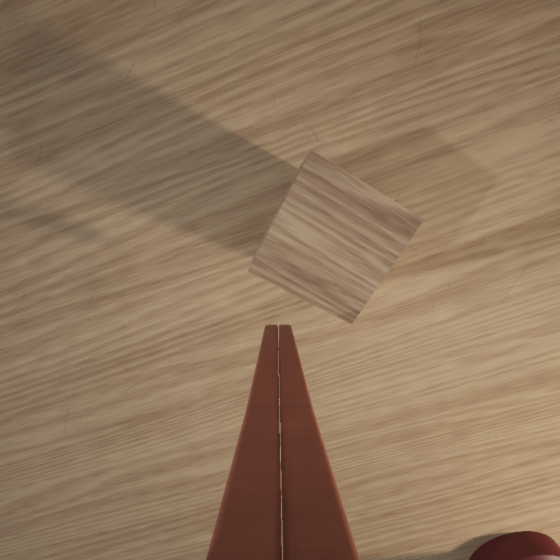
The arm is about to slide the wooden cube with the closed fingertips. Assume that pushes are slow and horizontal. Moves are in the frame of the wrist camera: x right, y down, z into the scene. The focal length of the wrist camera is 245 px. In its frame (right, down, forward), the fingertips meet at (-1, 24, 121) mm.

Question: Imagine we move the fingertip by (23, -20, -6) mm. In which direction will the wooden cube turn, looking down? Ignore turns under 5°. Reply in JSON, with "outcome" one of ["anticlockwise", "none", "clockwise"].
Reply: {"outcome": "anticlockwise"}

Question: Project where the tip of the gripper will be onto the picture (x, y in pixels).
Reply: (327, 287)
